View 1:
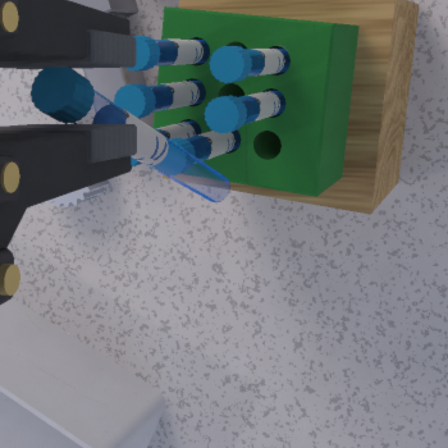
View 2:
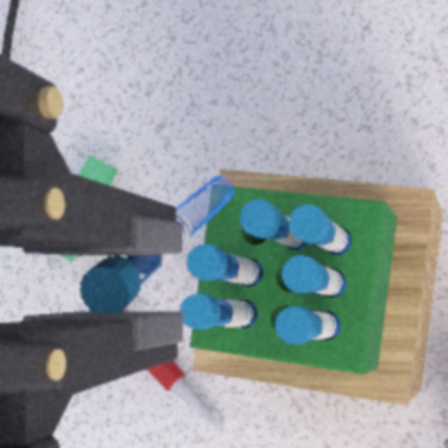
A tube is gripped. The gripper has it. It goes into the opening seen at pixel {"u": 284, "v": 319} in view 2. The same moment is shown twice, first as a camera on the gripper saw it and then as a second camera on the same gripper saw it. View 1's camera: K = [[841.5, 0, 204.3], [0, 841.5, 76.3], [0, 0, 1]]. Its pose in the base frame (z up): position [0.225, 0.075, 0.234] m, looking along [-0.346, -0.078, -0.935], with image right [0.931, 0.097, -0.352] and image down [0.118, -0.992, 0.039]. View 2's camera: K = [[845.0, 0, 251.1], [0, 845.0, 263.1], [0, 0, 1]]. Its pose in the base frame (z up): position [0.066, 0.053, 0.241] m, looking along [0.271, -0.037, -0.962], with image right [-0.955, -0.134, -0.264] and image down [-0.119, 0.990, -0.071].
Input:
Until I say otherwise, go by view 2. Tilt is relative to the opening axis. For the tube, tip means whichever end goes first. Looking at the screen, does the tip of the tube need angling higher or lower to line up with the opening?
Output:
Lower
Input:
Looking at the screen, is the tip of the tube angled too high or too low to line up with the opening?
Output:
Too high
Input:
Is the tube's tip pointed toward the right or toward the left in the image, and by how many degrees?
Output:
Toward the left, 2°
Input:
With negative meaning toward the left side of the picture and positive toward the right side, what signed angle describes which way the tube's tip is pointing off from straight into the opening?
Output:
-2°
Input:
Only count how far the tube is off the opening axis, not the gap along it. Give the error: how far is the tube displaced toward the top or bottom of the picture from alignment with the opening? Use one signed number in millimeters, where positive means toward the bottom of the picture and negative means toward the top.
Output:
-38.9 mm
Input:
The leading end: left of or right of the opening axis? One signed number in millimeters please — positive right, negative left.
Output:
-8.7
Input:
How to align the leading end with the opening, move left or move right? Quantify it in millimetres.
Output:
8.7 mm right
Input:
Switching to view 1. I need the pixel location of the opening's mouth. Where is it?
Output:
[235, 56]
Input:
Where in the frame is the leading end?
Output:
[217, 189]
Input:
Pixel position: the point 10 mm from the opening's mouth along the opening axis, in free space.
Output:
[226, 56]
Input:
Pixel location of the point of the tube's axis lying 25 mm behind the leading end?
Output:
[185, 169]
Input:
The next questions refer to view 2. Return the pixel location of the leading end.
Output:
[221, 188]
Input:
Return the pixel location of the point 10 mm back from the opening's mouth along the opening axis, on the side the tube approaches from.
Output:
[277, 319]
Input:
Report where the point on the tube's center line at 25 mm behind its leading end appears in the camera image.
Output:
[198, 208]
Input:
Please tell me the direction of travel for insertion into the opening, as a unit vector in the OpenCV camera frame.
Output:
[0.26, 0.07, 0.96]
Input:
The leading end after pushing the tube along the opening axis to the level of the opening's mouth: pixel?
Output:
[260, 209]
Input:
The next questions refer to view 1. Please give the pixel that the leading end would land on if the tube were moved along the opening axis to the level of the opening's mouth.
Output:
[262, 167]
